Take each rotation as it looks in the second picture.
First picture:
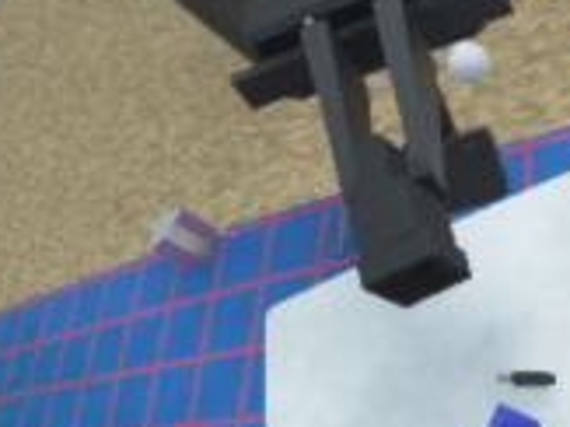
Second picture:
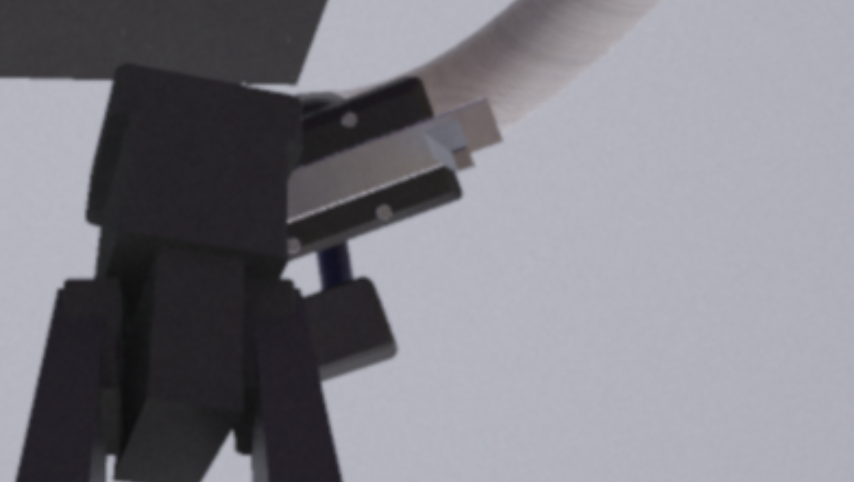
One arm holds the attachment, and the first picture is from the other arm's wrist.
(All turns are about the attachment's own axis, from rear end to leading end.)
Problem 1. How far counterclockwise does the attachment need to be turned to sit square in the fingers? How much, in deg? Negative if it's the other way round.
+12
